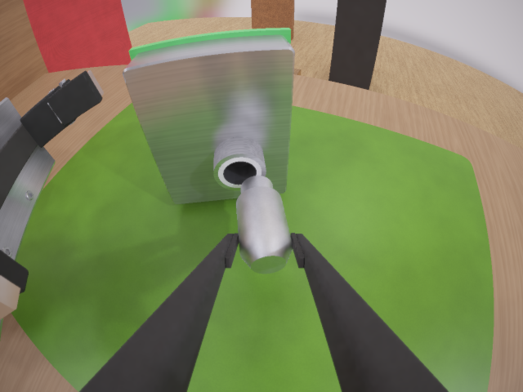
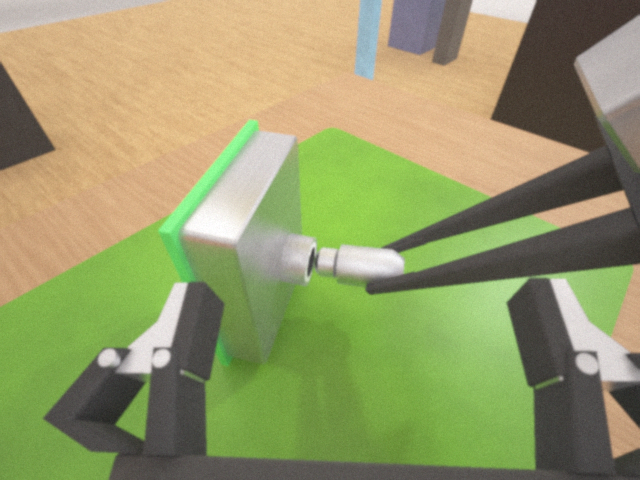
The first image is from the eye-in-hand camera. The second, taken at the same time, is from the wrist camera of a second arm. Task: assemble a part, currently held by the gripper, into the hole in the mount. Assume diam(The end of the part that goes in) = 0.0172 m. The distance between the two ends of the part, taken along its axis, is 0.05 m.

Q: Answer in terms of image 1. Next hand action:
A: Tilt the part's tail end 6 deg to the far side, pivoting on its tip. Shift the part 7.9 mm left and 8.4 mm to the near side. Then push it straight in.
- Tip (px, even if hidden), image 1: (256, 184)
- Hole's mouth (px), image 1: (239, 173)
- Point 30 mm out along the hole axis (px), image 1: (243, 221)
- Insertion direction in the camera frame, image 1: [-0.11, -0.77, 0.63]
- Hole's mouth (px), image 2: (311, 261)
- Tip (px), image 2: (317, 261)
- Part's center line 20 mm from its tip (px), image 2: (350, 265)
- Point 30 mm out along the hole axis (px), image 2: (364, 272)
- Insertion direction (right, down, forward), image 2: [-0.97, -0.18, 0.15]
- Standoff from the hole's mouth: 1.6 mm
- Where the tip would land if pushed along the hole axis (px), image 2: (314, 260)
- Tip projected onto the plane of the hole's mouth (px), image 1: (255, 182)

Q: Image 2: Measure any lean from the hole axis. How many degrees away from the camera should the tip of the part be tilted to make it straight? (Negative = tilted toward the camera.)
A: -5°
